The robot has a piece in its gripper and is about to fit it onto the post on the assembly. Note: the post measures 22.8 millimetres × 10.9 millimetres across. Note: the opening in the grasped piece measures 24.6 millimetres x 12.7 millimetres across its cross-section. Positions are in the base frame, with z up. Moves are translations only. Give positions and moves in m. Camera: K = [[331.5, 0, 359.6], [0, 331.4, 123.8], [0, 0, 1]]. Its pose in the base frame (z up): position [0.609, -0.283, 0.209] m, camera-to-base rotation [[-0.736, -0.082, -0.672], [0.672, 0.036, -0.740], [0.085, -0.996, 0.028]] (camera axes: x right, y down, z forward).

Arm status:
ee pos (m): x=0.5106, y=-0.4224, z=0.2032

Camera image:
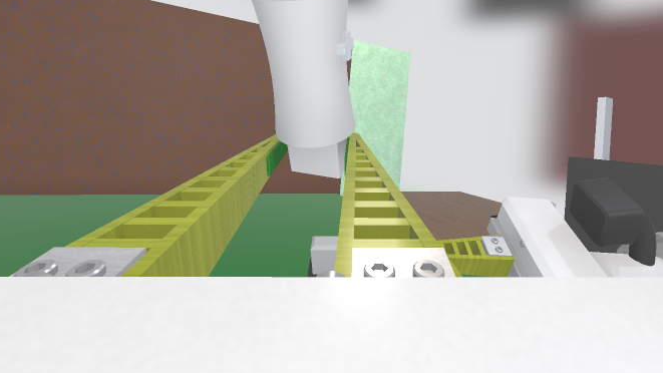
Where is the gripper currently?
x=0.5106, y=-0.4224, z=0.2032
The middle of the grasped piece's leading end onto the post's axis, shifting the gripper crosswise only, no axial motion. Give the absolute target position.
x=0.5061, y=-0.4246, z=0.2060
